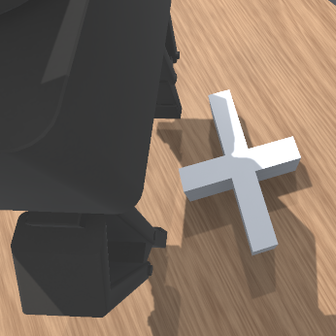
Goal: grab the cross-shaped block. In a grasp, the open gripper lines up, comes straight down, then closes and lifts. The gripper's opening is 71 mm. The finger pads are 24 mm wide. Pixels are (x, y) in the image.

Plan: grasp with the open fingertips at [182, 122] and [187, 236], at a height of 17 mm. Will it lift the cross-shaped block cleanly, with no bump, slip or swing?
Yes.
